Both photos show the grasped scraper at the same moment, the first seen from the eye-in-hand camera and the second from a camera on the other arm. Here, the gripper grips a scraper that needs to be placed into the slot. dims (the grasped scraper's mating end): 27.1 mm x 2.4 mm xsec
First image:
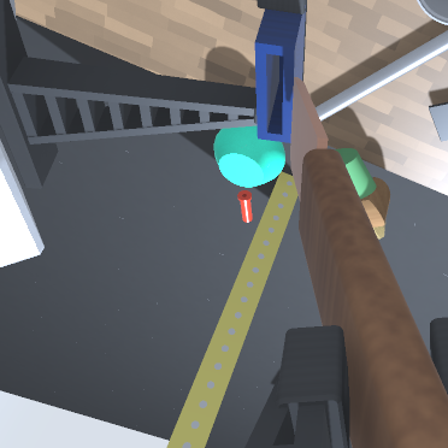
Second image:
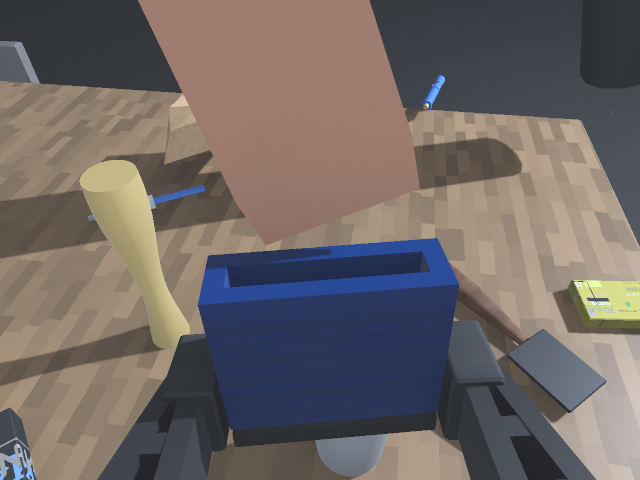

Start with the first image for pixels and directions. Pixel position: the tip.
(293, 117)

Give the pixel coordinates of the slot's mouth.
(274, 96)

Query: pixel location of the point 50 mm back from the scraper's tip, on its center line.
(320, 197)

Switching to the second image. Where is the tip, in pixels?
(340, 216)

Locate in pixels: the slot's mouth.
(326, 269)

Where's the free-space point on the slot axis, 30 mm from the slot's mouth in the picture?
(316, 55)

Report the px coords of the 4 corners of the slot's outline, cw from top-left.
(226, 266), (422, 251), (430, 271), (223, 287)

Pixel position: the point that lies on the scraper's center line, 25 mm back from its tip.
(274, 51)

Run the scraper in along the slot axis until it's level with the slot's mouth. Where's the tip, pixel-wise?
(341, 241)

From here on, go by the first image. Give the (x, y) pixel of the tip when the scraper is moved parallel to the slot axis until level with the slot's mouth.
(295, 107)

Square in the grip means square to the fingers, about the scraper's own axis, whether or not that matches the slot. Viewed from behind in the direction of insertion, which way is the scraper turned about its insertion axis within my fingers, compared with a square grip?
Clockwise

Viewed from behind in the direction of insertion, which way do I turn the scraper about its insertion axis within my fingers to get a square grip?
Anticlockwise

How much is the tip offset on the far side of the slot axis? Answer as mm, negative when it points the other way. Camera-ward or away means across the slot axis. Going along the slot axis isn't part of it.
1.9

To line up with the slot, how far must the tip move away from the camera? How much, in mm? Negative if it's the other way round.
-1.9

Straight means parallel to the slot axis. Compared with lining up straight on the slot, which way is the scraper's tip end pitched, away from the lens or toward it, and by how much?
Away from the lens, 20°

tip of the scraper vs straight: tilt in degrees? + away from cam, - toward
+20°

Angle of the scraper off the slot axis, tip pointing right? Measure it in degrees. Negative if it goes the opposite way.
-10

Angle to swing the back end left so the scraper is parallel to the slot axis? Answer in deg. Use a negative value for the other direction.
10

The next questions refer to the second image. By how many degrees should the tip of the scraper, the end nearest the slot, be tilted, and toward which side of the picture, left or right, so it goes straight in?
19° to the left

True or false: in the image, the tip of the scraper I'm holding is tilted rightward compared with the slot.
True
